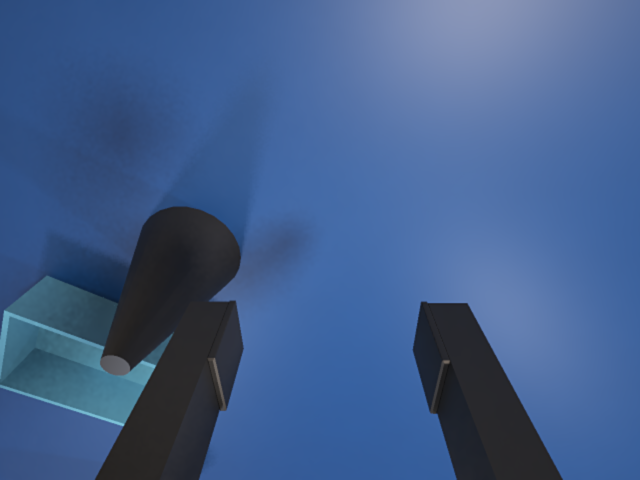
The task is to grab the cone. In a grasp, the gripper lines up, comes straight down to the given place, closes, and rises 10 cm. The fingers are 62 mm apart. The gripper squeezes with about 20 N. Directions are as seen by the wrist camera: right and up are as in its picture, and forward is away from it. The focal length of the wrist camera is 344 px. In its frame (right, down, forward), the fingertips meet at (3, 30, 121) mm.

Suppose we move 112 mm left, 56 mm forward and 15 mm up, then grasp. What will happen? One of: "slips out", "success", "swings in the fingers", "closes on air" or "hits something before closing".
closes on air

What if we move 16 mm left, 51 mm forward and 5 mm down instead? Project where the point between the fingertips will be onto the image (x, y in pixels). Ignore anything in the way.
(294, 309)

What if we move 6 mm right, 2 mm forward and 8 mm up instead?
(345, 302)

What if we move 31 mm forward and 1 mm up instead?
(326, 306)

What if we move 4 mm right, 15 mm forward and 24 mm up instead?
(338, 254)
